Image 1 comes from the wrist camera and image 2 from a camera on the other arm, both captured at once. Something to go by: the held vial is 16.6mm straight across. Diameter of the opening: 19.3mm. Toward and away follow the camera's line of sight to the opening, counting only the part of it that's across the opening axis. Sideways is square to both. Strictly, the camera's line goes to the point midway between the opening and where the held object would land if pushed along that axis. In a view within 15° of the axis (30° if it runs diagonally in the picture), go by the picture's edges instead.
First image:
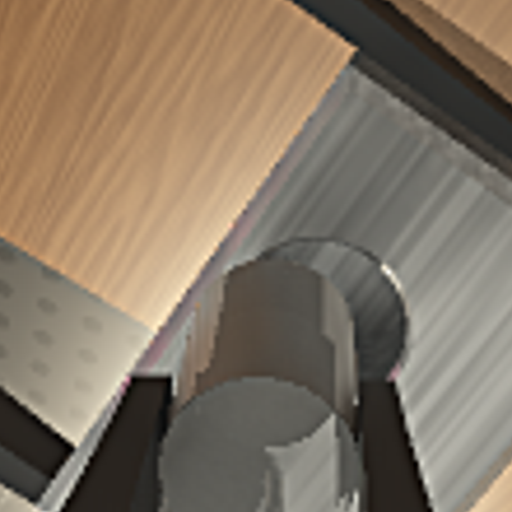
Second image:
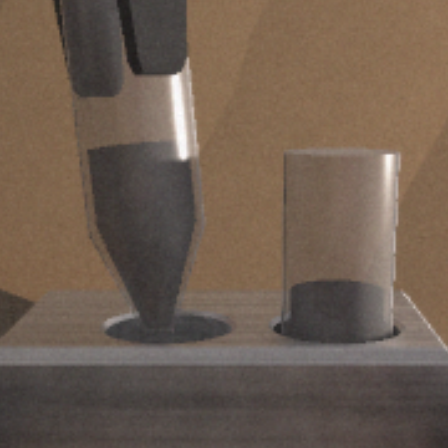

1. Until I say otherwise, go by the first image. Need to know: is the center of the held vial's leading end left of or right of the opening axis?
left
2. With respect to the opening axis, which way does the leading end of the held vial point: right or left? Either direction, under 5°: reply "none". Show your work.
Leading end at [276, 289]
30 mm back along its center line: [266, 393]
If it were straight, that would be at [218, 395]
The difference has a component of 42.0 px right
At about 10.82 px/mm, that's 42.0 / 10.82 = 3.9 mm
Its tail end leans asin(3.9 / 30) = 7° that way, so its leading end points left
Answer: left
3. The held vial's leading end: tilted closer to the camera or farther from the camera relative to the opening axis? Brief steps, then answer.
Leading end at [276, 289]
30 mm back along its center line: [266, 393]
If it were straight, that would be at [218, 395]
The difference has a component of 21.7 px closer to the camera
At about 9.77 px/mm, that's 21.7 / 9.77 = 2.2 mm
Its tail end leans asin(2.2 / 30) = 4° that way, so its leading end points farther from the camera
Answer: farther
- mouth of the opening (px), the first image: [319, 326]
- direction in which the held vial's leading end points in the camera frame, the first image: [0.00, -0.33, 0.94]
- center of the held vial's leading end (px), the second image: [158, 333]
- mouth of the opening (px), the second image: [168, 325]
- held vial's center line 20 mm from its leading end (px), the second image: [143, 193]
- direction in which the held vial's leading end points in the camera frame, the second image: [0.09, 0.98, 0.16]
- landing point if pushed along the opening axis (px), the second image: [159, 336]
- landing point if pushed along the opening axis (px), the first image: [277, 287]
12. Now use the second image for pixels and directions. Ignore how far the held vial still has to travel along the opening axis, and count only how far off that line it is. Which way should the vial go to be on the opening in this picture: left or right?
right
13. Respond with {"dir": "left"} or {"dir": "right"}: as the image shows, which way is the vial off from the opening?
{"dir": "left"}
